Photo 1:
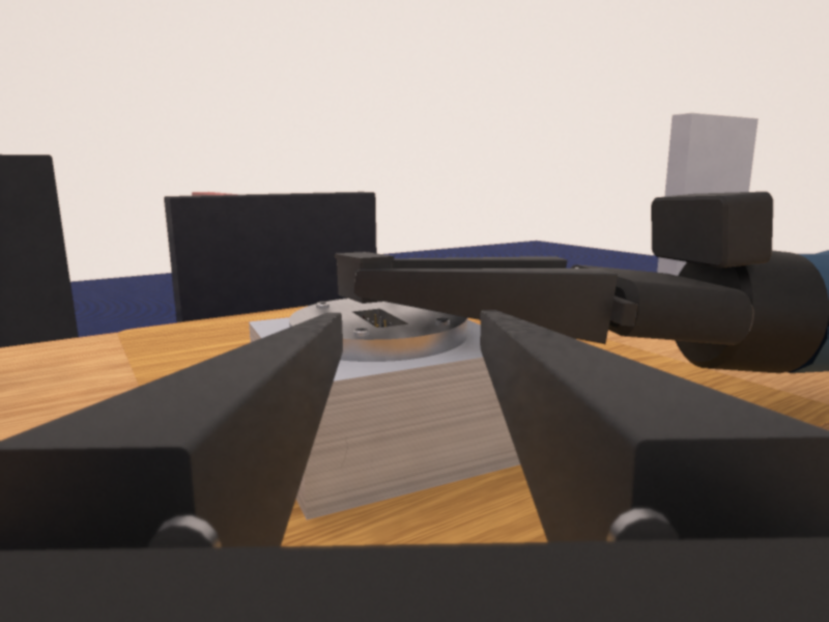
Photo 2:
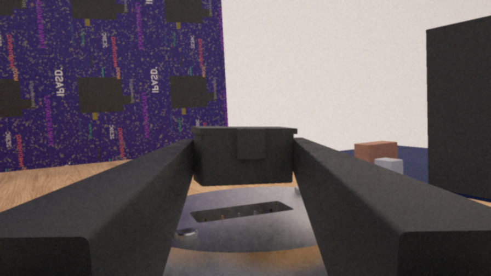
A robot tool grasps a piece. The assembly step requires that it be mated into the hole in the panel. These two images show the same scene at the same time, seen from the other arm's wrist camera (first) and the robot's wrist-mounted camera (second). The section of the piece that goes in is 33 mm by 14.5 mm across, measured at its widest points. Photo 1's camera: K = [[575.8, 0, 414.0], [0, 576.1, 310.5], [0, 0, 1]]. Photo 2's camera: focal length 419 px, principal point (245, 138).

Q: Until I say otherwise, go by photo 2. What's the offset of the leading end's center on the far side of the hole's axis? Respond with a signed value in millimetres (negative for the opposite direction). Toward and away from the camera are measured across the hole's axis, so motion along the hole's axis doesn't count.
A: 6.1
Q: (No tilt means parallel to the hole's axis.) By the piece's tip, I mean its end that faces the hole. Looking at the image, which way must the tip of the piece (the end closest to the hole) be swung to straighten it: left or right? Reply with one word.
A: right
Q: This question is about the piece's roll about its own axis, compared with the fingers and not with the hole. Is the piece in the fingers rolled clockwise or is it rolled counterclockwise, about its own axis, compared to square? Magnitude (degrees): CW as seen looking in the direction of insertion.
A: Counterclockwise, 18°
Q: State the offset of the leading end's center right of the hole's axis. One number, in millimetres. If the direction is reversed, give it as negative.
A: 1.0
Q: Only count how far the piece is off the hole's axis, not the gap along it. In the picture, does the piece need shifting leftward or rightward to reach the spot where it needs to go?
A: It needs shifting leftward.
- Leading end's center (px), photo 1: (364, 297)
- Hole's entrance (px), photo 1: (378, 317)
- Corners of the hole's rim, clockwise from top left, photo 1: (350, 311), (380, 308), (409, 324), (377, 328)
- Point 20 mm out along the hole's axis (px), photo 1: (378, 273)
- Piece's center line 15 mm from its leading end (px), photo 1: (363, 264)
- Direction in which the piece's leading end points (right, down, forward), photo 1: [0.03, 0.99, 0.17]
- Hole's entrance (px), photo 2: (241, 210)
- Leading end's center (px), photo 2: (242, 181)
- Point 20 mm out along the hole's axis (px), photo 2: (238, 152)
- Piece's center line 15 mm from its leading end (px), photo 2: (243, 139)
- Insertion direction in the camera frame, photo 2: [0.05, 1.00, 0.08]
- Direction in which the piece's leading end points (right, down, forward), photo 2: [-0.02, 1.00, 0.07]
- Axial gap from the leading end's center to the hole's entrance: 9.1 mm
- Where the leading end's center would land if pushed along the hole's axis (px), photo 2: (244, 206)
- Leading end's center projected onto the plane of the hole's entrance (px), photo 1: (365, 317)
